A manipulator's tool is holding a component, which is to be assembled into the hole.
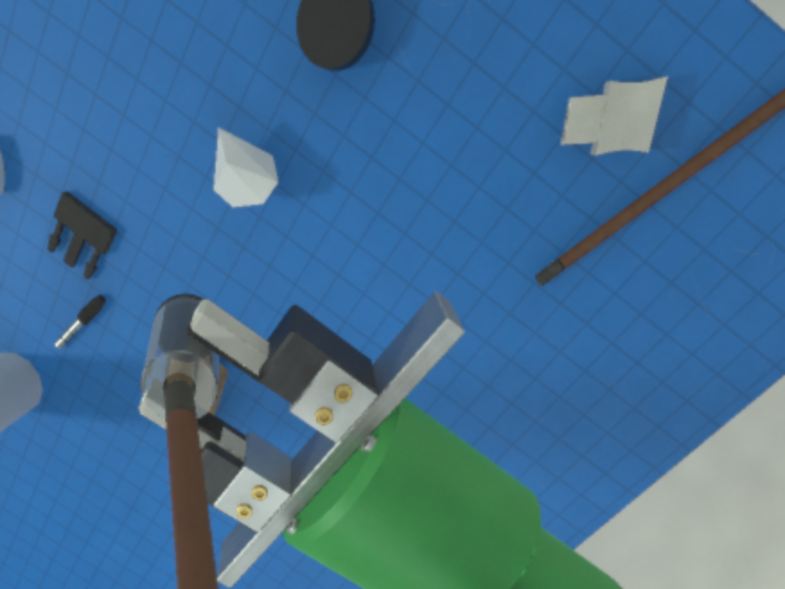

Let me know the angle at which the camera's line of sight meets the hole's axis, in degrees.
27
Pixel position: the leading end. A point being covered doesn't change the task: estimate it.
(178, 392)
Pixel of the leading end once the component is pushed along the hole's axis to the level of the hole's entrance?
(179, 388)
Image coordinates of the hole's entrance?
(179, 388)
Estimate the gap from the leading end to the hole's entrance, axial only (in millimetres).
2.1
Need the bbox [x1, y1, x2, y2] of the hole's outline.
[162, 372, 196, 403]
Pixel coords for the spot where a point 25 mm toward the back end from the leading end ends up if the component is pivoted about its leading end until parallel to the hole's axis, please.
(172, 442)
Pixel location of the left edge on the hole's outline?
(162, 385)
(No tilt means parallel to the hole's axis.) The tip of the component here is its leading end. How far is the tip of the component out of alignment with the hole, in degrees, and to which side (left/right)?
7 degrees, left
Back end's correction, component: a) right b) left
b
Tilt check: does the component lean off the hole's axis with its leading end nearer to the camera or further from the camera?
Nearer
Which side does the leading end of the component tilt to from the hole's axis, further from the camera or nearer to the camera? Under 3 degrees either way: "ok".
ok
